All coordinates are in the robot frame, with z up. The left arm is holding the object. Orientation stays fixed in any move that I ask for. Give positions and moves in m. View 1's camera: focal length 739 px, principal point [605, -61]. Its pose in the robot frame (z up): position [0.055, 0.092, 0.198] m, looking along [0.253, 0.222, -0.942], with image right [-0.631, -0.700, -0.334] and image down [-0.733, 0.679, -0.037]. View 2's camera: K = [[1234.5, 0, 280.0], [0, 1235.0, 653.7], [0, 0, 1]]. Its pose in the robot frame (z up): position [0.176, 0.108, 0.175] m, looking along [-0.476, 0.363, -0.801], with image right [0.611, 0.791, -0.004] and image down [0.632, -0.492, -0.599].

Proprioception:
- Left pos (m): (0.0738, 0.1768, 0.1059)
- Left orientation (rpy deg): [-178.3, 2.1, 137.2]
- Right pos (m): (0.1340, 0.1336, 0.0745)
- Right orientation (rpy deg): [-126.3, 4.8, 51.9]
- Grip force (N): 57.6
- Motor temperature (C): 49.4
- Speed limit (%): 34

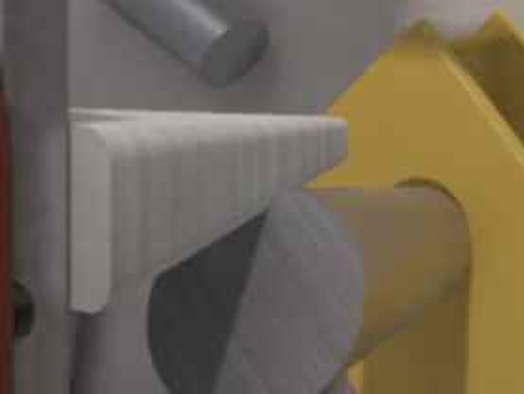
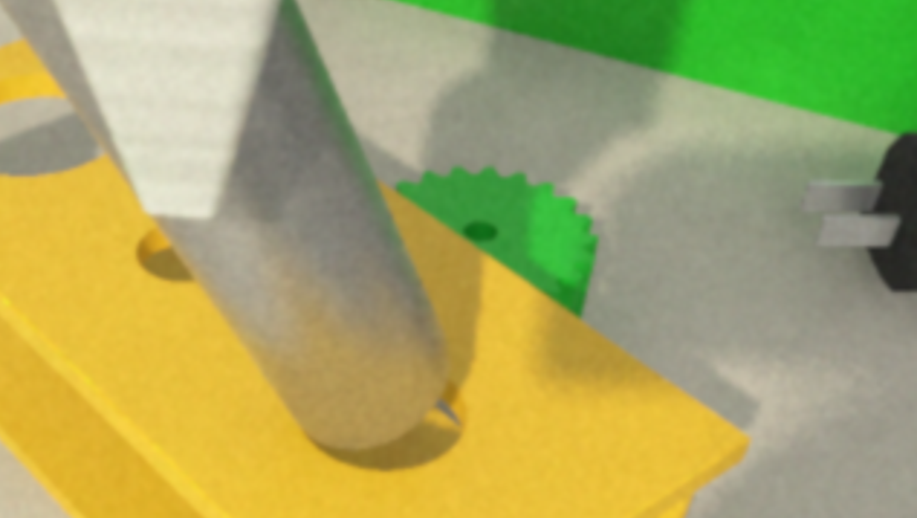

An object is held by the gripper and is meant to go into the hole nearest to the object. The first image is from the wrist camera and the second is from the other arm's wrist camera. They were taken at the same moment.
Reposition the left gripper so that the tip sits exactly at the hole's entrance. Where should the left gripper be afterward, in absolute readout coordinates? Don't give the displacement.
(0.0758, 0.1785, 0.0992)
